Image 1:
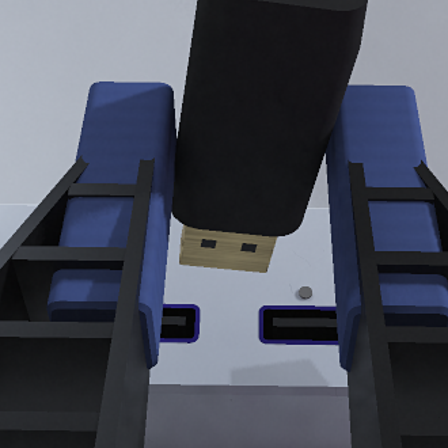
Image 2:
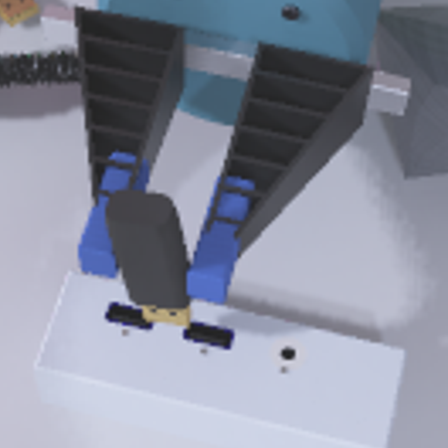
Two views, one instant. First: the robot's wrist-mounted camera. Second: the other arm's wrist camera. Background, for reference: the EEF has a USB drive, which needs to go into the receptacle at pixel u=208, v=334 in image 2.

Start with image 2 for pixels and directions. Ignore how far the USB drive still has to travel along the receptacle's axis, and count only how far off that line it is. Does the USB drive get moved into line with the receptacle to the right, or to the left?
right
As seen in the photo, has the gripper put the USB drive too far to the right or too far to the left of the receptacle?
It has put it too far to the left.
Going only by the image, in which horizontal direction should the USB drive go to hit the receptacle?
Rightward
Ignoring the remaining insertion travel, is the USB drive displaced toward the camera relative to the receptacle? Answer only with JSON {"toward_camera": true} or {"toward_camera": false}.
{"toward_camera": true}
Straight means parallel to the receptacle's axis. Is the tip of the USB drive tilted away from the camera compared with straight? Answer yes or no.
no
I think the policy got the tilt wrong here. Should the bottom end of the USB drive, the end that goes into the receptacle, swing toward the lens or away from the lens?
away
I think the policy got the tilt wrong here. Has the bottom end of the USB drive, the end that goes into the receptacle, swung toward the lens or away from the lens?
toward
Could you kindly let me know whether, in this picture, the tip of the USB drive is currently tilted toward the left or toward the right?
The tip is tilted toward the right.
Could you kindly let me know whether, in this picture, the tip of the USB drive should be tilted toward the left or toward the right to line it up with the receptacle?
The tip should be tilted toward the left.
